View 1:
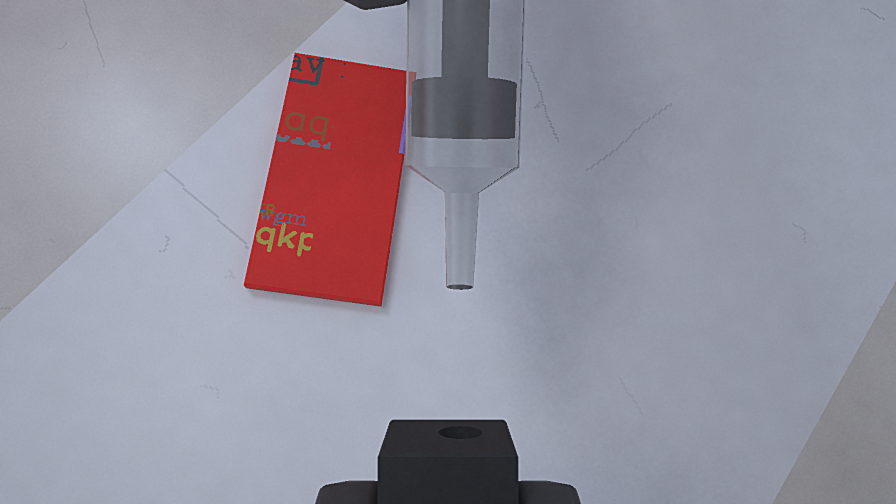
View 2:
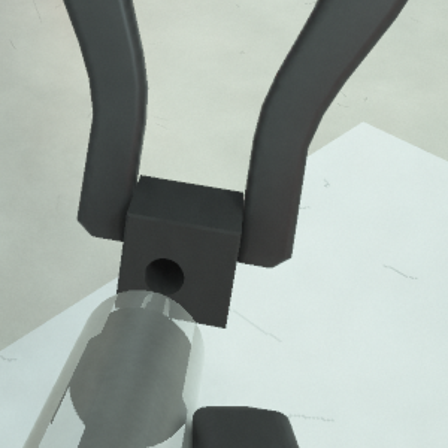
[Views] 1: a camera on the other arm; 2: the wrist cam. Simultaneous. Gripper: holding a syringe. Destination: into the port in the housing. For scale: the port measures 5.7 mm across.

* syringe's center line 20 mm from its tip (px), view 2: (134, 373)
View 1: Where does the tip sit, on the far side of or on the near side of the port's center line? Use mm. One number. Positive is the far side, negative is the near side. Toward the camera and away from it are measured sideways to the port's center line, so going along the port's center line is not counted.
-5.5
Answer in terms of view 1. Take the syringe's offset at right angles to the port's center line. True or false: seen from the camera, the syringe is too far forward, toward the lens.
True
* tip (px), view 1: (459, 287)
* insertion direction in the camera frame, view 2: [0.18, -0.23, 0.96]
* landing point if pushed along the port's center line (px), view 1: (459, 445)
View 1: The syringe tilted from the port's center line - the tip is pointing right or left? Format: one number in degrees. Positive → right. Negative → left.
-1
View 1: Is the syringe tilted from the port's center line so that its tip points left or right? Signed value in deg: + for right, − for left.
-1
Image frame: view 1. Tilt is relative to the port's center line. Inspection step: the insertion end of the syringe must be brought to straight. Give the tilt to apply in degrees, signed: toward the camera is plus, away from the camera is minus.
8°
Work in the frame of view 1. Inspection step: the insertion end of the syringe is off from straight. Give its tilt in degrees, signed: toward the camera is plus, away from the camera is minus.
-8°
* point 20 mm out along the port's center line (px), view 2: (147, 350)
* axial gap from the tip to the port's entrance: 18.9 mm
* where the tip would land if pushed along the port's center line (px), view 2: (170, 241)
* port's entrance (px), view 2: (164, 276)
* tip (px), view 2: (156, 305)
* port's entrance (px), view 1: (460, 432)
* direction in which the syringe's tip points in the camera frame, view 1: [-0.02, 0.99, 0.14]
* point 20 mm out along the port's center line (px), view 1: (460, 276)
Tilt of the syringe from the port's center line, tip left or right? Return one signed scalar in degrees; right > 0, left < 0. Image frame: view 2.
2
